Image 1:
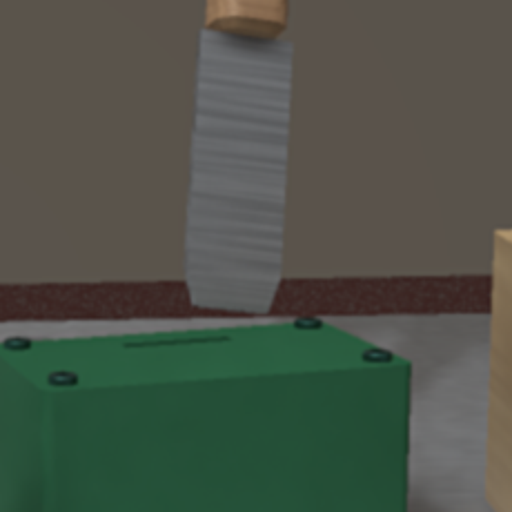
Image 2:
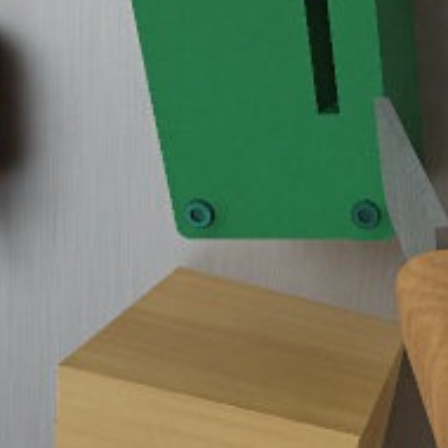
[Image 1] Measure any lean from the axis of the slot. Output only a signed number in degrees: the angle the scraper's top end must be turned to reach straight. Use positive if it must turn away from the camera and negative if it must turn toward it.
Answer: -21
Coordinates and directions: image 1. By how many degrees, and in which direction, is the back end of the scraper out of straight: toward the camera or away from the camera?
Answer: 21°, away from the camera
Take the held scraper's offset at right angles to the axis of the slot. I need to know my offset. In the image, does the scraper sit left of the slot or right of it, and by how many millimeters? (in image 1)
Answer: Right of it, 11 mm
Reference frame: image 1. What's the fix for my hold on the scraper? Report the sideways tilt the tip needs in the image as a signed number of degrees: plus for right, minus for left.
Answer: 3°
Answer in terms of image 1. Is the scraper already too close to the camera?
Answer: No
